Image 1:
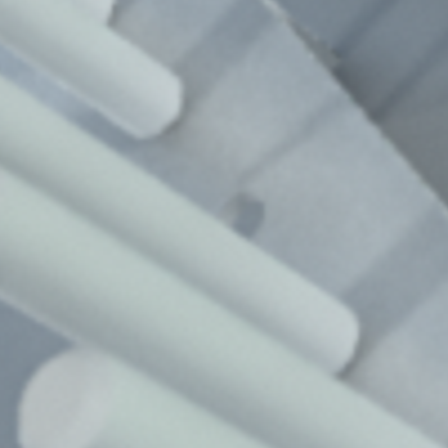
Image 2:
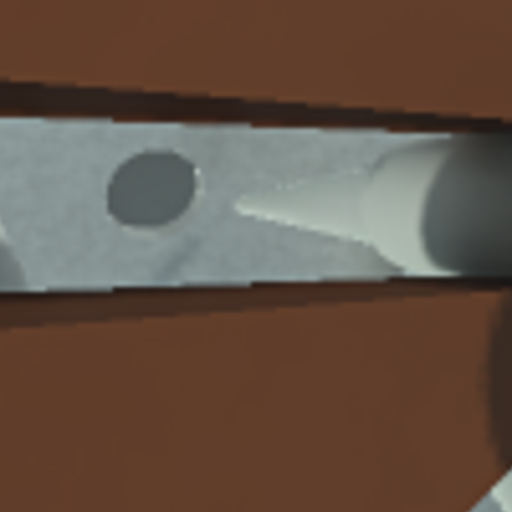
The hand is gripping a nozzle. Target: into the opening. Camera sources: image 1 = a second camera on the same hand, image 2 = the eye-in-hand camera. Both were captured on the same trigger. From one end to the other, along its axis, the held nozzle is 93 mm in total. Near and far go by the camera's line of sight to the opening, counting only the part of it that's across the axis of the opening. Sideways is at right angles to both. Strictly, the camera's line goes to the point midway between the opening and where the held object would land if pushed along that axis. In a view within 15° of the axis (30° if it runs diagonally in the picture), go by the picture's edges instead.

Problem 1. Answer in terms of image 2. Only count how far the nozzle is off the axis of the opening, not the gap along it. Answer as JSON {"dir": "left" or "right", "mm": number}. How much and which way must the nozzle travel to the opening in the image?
{"dir": "left", "mm": 5}
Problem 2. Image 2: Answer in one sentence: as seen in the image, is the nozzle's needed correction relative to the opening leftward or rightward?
Its needed correction is leftward.
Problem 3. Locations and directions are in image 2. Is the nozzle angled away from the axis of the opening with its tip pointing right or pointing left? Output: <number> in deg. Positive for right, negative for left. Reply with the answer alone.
-4
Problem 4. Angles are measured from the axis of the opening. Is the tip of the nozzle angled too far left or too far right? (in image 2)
Too far left
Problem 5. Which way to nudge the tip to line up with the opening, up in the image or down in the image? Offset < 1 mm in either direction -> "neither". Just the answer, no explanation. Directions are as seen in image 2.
neither
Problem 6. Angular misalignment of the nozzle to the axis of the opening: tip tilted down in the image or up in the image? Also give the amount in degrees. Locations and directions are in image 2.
down, 19 degrees
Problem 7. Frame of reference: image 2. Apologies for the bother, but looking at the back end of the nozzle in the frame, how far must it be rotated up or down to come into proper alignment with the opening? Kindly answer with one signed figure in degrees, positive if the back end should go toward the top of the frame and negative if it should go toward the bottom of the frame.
-19°
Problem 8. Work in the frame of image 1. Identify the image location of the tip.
[176, 197]
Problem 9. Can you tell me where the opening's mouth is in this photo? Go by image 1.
[239, 219]
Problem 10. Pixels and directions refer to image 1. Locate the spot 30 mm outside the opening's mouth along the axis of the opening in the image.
[15, 67]
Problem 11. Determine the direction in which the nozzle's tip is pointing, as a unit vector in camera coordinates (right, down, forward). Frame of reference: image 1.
[0.80, 0.15, 0.58]
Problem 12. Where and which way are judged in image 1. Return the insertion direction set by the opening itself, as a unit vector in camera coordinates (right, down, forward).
[0.68, 0.46, 0.57]
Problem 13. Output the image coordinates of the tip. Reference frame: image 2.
[242, 204]
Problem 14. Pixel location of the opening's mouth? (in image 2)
[155, 195]
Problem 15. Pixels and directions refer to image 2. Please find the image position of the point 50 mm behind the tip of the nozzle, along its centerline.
[484, 204]
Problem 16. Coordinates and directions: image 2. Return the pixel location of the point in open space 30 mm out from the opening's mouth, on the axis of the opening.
[263, 367]
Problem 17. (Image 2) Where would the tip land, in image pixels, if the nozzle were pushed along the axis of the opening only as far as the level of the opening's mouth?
[227, 183]
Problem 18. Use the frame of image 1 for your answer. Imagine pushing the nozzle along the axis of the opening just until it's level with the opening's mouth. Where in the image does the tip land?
[206, 216]
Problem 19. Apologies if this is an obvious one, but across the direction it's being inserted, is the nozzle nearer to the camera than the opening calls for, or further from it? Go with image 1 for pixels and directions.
further
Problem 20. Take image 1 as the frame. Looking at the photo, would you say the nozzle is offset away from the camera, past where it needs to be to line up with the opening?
Yes
